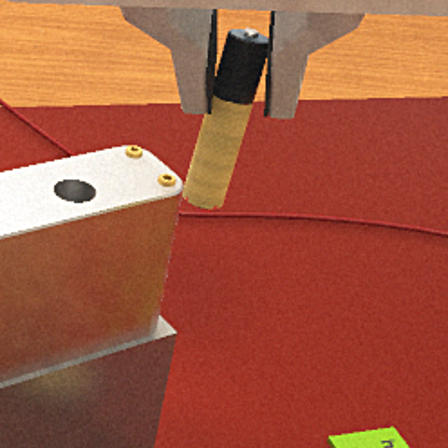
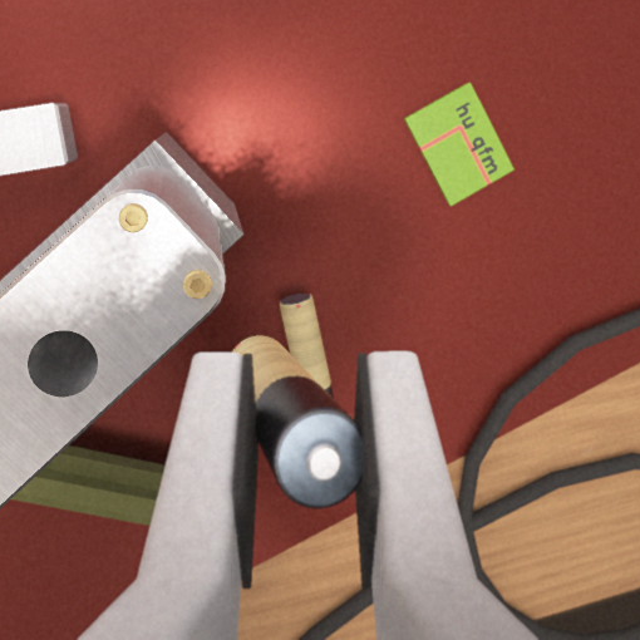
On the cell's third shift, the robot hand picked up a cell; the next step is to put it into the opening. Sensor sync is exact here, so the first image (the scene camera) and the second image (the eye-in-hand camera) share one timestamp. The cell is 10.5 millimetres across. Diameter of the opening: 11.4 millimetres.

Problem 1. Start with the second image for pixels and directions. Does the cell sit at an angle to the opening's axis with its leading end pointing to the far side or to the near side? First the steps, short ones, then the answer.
Leading end at [258, 367]
30 mm back along its center line: [295, 420]
If it were straight, that would be at [276, 454]
The difference has a component of 34.7 px to the near side
At about 7.82 px/mm, that's 34.7 / 7.82 = 4.4 mm
Its tail end leans asin(4.4 / 30) = 8° that way, so its leading end points to the far side
Answer: far side
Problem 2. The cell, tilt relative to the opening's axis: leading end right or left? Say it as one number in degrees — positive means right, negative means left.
-3
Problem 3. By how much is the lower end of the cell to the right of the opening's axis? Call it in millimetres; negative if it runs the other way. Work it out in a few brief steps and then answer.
Leading end at [258, 367], opening at [63, 363]
Gap along the axis ≈ 4.7 mm
Pushed straight in, it lands at [256, 357]
Its miss has a component of 189.7 px right
Scale that way ≈ 5.93 px/mm
Offset = 189.7 / 5.93 = 32.0 mm
Answer: 32.0
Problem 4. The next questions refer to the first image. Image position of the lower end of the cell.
[202, 200]
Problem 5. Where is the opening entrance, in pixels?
[74, 190]
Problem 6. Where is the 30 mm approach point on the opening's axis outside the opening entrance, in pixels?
[88, 87]
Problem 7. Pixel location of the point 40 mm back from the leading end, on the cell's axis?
[245, 51]
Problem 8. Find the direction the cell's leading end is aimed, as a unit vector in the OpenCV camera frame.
[-0.19, 0.89, 0.42]
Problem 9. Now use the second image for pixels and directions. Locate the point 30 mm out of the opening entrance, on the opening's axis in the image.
[16, 449]
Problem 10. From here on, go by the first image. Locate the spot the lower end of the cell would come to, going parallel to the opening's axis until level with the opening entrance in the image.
[198, 215]
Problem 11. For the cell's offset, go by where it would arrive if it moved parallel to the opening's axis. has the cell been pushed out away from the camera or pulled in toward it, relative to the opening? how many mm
pulled in toward the camera, 2.2 mm
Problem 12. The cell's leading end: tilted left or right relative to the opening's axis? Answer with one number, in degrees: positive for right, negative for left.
-5
